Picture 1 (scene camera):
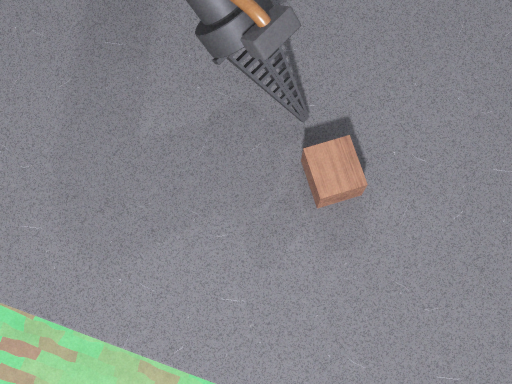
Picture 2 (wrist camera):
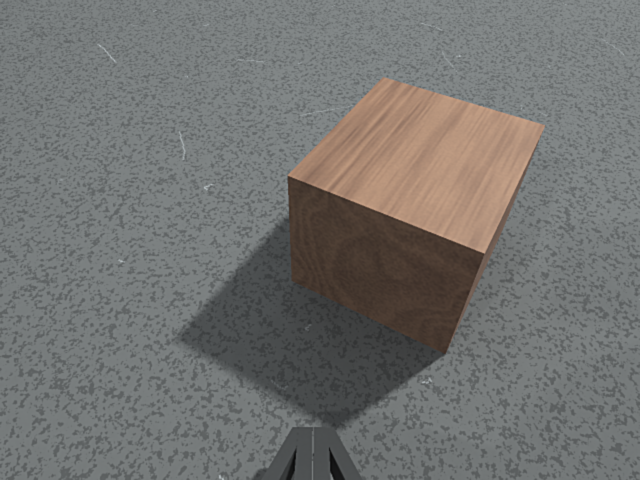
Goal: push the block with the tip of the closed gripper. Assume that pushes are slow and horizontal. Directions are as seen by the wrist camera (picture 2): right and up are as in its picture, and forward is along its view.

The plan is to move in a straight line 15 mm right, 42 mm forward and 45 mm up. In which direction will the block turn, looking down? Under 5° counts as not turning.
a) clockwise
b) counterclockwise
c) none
a
